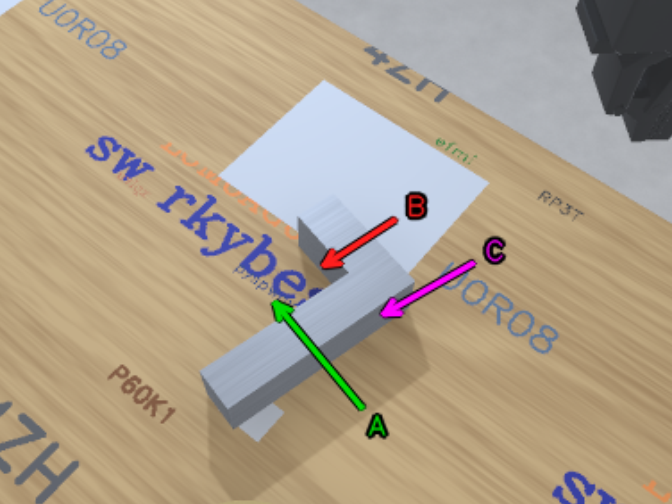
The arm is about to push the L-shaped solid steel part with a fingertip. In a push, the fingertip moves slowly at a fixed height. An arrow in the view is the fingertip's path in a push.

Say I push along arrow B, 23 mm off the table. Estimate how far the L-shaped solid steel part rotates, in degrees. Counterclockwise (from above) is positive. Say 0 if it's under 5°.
14
